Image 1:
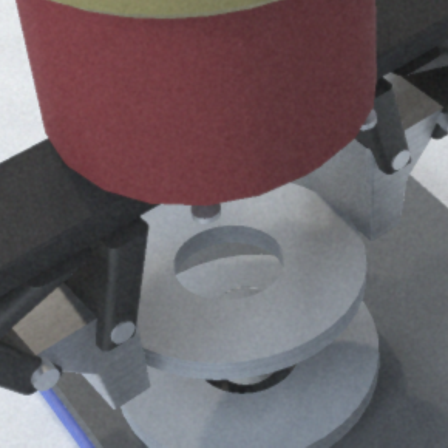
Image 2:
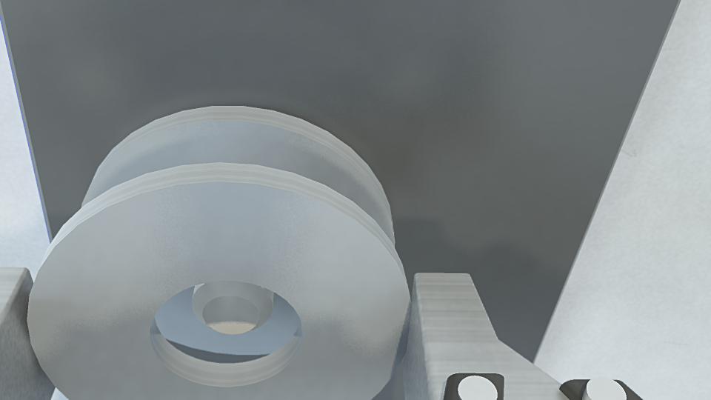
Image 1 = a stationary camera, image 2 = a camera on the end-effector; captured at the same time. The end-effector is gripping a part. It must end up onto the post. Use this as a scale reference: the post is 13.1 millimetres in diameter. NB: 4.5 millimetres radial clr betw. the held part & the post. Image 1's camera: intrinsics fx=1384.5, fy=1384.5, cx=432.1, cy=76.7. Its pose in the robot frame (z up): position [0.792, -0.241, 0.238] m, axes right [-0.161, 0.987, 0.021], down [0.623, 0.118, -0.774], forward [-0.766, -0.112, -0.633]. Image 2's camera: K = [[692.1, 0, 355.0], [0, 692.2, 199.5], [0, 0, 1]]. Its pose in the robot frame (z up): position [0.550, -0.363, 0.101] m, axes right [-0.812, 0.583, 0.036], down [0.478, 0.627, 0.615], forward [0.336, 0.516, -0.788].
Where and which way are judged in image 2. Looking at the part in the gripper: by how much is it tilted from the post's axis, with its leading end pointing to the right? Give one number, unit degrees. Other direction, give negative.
-4
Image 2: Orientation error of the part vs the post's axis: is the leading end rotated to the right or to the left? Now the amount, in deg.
4° left
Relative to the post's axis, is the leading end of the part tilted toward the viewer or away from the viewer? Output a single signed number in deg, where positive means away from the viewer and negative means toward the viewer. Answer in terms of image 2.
3
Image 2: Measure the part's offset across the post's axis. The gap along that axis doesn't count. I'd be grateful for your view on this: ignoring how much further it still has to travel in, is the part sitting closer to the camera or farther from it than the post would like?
closer
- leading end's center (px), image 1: (230, 279)
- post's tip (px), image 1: (242, 304)
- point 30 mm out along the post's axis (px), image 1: (232, 197)
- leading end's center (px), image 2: (229, 314)
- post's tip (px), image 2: (231, 315)
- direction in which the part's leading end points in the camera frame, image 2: [-0.11, -0.58, 0.81]
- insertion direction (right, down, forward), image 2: [-0.04, -0.61, 0.79]
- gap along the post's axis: 3.7 mm
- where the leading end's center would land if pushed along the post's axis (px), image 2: (231, 296)
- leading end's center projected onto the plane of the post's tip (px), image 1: (231, 291)
